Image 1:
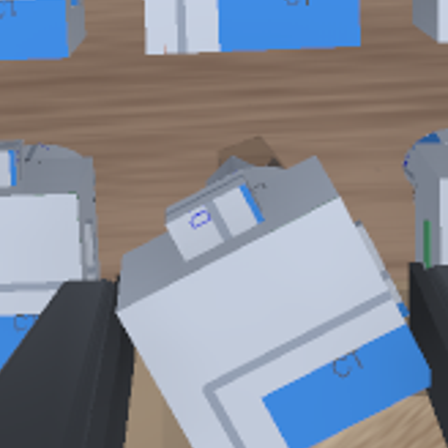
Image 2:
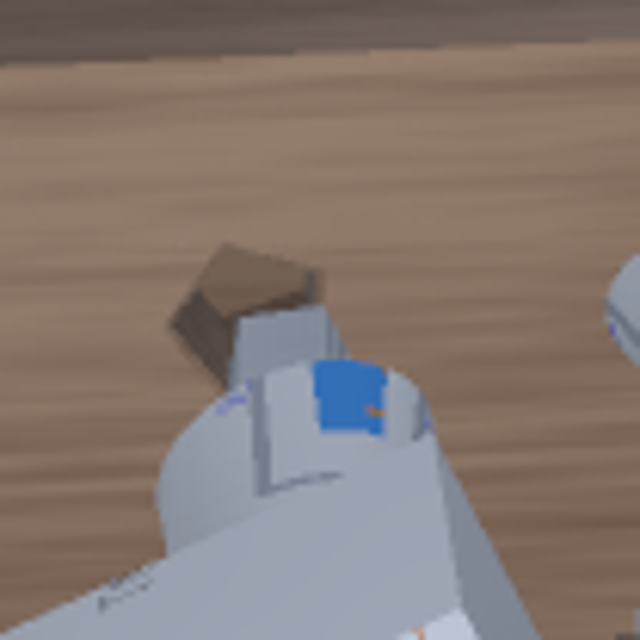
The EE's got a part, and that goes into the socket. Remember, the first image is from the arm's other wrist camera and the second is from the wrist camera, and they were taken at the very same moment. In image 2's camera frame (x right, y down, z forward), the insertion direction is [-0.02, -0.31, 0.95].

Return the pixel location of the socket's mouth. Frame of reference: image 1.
(249, 172)
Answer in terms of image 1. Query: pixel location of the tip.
(236, 184)
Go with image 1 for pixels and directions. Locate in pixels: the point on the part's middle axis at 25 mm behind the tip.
(247, 228)
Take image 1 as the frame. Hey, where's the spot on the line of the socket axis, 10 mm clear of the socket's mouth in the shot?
(251, 187)
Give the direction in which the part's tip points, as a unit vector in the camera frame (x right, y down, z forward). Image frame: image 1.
[-0.05, -0.15, 0.99]
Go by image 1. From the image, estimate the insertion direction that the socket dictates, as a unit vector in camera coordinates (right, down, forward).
[0.00, -0.16, 0.99]
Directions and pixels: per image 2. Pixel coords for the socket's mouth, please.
(252, 324)
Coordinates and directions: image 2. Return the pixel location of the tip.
(290, 363)
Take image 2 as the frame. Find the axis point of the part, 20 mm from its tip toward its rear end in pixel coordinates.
(295, 481)
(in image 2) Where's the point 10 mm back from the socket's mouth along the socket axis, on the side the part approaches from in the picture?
(259, 374)
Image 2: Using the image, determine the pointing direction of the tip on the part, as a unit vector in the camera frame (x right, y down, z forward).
[0.02, -0.32, 0.95]
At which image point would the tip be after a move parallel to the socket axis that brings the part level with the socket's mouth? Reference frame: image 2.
(283, 324)
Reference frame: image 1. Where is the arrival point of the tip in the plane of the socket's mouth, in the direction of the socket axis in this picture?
(236, 172)
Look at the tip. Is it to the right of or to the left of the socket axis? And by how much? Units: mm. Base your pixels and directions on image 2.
right, 2.2 mm
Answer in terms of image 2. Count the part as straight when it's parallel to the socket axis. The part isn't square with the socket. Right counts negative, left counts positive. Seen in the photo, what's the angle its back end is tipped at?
3°
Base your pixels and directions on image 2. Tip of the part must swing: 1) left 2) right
1
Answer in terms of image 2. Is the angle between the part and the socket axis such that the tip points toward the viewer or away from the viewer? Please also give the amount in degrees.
0°
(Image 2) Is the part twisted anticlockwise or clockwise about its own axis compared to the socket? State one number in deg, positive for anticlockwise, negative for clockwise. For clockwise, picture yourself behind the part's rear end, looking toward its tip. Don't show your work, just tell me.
25
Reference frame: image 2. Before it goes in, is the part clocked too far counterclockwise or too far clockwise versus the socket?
counterclockwise
